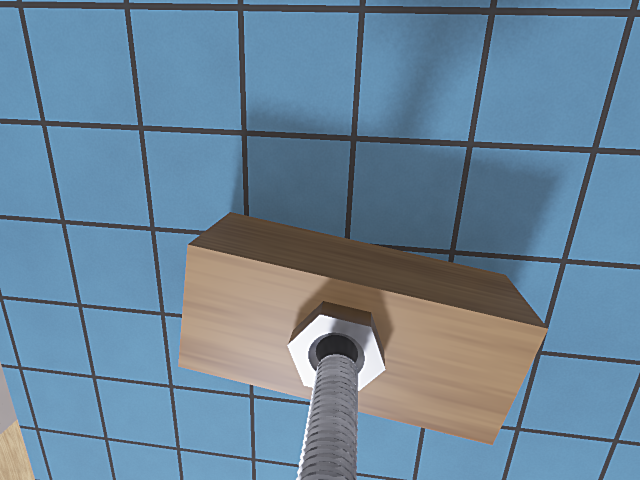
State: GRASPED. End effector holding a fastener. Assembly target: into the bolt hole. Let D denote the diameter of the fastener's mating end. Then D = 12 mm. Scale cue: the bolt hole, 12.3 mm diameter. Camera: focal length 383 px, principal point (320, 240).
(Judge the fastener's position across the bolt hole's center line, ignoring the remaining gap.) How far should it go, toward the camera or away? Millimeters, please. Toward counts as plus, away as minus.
+2.3 mm
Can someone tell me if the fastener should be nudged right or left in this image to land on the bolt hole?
It should be nudged left.
